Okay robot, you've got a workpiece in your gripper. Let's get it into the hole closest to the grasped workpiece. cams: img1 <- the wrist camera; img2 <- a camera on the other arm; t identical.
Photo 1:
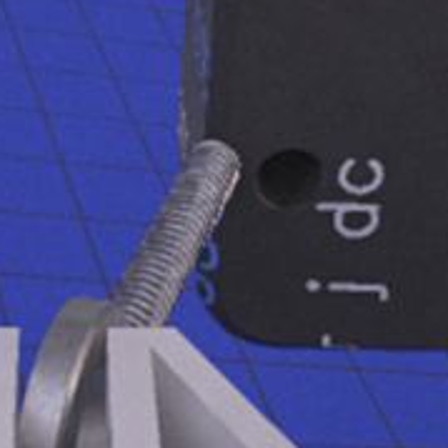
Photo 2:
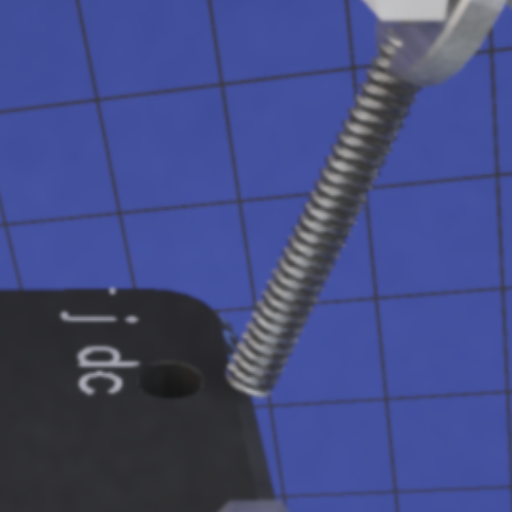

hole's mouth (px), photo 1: [289, 180]
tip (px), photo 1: [215, 163]
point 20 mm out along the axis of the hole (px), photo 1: [331, 338]
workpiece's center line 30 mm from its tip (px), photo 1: [92, 400]
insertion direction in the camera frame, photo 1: [-0.02, -0.33, 0.94]
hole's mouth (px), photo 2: [169, 379]
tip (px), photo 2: [248, 382]
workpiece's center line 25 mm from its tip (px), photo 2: [391, 85]
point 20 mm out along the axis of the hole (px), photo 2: [178, 136]
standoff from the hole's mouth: 0.7 mm
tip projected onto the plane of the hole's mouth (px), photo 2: [247, 390]
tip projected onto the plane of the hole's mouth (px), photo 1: [214, 158]

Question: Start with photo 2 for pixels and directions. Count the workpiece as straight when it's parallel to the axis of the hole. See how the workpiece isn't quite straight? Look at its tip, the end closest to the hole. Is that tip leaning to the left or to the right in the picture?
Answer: Left

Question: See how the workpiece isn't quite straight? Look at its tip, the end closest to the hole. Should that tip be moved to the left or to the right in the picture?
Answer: Right

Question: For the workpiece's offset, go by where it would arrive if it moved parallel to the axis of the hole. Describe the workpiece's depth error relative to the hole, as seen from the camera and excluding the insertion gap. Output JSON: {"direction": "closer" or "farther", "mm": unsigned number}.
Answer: {"direction": "closer", "mm": 0.9}

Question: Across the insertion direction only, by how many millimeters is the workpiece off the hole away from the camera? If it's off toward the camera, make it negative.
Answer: -0.9 mm

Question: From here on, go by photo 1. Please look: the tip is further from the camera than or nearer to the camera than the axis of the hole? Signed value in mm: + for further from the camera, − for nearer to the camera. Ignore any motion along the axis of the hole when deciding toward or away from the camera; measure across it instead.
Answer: -3.1

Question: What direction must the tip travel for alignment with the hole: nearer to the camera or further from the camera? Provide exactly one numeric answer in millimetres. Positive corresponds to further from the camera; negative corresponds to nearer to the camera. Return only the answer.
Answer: +3.1

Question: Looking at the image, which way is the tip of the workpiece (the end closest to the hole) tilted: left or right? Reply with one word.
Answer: right
